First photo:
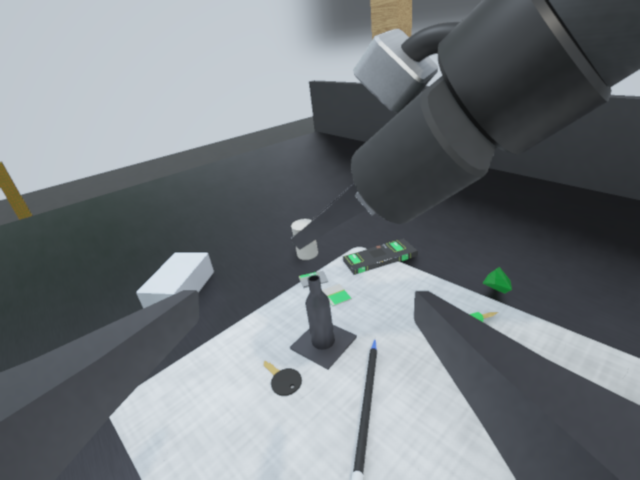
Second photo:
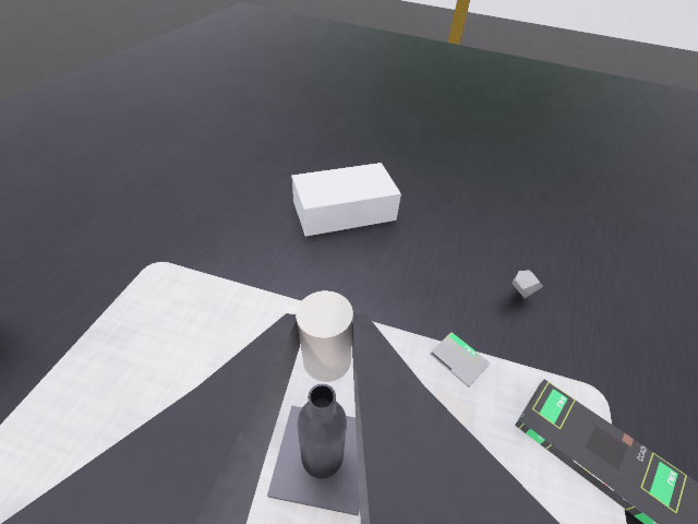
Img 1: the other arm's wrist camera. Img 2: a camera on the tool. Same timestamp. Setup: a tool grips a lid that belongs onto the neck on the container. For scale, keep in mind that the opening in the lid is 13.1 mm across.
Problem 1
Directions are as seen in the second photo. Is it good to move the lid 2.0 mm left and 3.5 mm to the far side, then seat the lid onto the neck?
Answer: Not yet. That move goes the wrong way. Swing the lid's tail end 2° right, pivoting on its leading end. Move the lid 2.0 mm left and 3.5 mm to the near side. Then slide it straight on.
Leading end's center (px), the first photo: (307, 253)
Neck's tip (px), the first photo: (313, 278)
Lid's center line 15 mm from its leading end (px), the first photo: (305, 239)
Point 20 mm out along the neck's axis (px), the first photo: (310, 259)
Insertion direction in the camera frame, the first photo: [0.10, 0.86, 0.50]
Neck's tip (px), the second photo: (321, 396)
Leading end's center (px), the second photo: (327, 359)
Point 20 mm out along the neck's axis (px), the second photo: (321, 373)
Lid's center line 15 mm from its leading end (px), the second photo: (326, 337)
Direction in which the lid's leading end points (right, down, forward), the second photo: [-0.01, 0.68, 0.73]
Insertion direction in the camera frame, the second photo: [-0.05, 0.68, 0.73]
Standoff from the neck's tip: 23.5 mm
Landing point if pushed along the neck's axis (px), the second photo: (326, 388)
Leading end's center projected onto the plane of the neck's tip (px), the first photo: (311, 276)
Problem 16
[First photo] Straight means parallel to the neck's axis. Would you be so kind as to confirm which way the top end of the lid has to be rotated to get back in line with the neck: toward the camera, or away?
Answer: Away
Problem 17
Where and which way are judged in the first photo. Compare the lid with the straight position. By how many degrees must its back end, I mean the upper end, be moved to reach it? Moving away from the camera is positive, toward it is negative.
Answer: +2°
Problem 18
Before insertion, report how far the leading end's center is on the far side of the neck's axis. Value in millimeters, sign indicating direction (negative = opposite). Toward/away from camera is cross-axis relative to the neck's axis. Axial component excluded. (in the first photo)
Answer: 3.6
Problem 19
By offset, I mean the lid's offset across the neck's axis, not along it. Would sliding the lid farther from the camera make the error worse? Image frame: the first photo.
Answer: Yes
